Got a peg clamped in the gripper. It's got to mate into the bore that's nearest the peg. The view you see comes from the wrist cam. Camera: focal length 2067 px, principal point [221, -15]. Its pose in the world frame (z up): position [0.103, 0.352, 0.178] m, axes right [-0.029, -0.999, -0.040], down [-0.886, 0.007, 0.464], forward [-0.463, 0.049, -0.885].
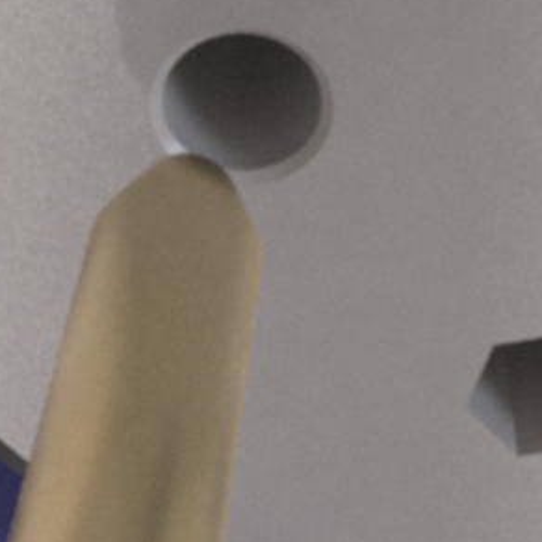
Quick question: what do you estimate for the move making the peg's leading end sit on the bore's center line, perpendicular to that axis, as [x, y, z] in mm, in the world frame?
[0.2, -3.5, 0.0]
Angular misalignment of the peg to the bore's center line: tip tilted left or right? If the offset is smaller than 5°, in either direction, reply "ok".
ok
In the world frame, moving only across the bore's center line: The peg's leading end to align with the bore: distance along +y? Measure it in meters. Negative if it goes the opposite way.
-0.0035
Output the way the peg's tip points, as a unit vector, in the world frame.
[0.00, -0.06, -1.00]
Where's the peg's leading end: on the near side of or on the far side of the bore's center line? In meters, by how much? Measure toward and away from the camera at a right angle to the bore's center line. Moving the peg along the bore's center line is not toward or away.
Far side, 0.0005 m
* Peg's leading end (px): [187, 195]
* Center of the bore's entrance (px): [241, 108]
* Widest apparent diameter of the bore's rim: 161 px
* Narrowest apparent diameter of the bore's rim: 137 px
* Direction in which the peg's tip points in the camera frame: [0.10, -0.46, 0.88]
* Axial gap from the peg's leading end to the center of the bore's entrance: 0.0115 m
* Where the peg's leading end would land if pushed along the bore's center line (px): [195, 110]
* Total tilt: 3°
